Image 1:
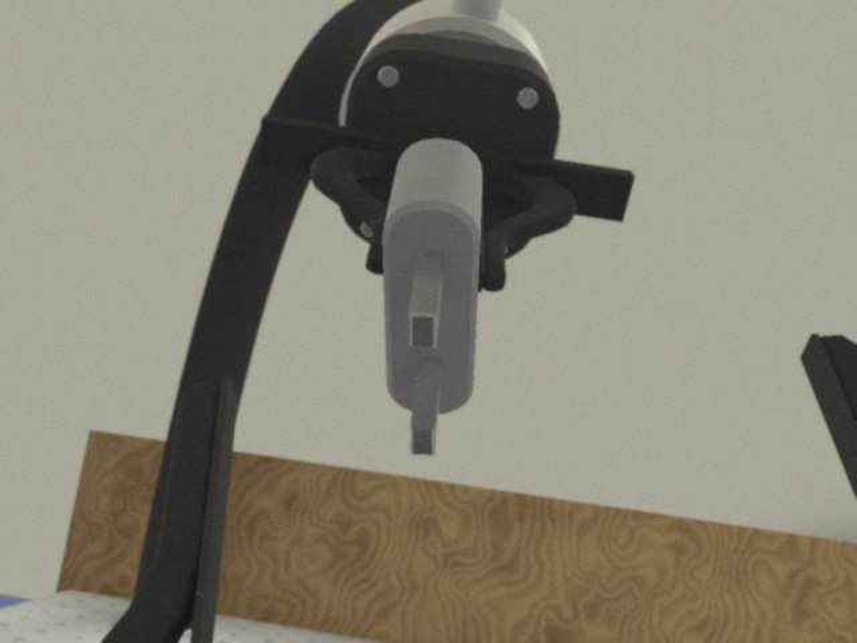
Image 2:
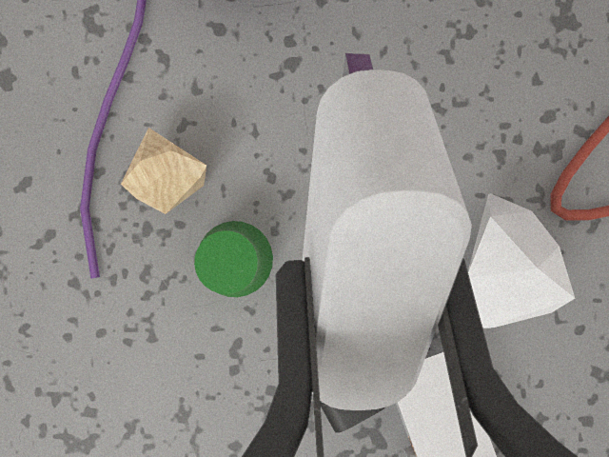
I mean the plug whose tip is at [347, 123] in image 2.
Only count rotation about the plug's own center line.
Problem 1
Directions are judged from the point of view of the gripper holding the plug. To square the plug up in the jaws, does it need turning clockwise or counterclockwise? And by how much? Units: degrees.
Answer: counterclockwise, 7°

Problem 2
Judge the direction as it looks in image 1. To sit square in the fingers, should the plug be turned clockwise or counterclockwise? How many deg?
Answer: clockwise, 7°

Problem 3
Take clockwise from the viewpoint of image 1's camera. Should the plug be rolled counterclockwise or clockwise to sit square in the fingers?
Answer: clockwise

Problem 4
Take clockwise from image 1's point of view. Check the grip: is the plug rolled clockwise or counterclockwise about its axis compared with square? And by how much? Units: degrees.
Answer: counterclockwise, 7°
